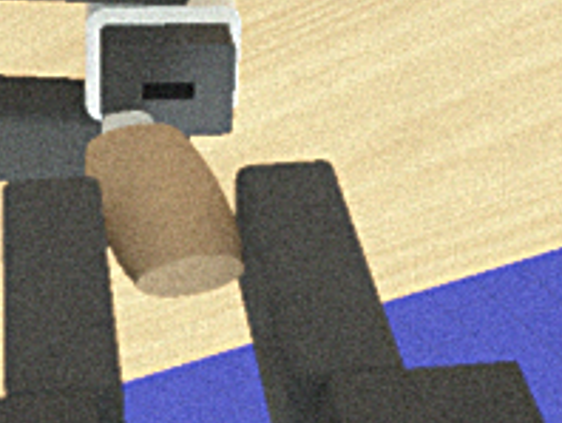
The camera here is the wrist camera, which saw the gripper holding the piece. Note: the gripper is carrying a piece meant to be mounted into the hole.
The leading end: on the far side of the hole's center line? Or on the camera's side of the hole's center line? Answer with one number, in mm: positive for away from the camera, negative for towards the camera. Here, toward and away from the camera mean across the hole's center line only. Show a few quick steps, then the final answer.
Leading end at (122, 116), hole at (168, 91)
Gap along the axis ≈ 0.5 mm
Pushed straight in, it lands at (122, 115)
Its miss has a component of 15.5 px away from the camera
Scale that way ≈ 7.82 px/mm
Offset = 15.5 / 7.82 = 2.0 mm
=> +2.0
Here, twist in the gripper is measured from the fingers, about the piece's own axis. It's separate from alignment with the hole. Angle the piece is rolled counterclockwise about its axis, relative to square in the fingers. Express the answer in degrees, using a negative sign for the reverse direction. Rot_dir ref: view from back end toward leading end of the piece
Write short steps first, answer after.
Across its leading end, its midline runs from (106, 119) to (138, 114)
Square in the fingers, that would run from (106, 119) to (138, 114)
So it's rolled about 0°
=> 0
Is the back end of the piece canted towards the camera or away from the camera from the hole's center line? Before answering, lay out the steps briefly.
Leading end at (122, 116)
30 mm back along its center line: (190, 275)
If it were straight, that would be at (139, 247)
The difference has a component of 39.3 px away from the camera
At about 8.67 px/mm, that's 39.3 / 8.67 = 4.5 mm
Its back end leans asin(4.5 / 30) = 9° that way, so its leading end points towards the camera
=> away
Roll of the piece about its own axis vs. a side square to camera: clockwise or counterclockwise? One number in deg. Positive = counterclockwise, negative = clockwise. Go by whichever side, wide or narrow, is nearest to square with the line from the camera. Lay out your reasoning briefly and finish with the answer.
Across its leading end, its midline runs from (106, 119) to (138, 114)
Square to the camera, that would run from (107, 123) to (137, 110)
So it's rolled about 18° clockwise
=> -18
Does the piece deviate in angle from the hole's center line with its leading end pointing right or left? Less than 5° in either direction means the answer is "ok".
left
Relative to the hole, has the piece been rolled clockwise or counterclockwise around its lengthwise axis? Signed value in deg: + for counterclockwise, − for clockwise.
+3
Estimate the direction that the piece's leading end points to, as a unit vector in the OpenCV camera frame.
[-0.20, -0.60, 0.77]
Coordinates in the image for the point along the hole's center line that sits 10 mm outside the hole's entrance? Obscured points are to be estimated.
(175, 128)
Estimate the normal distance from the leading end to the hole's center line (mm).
6.0 mm
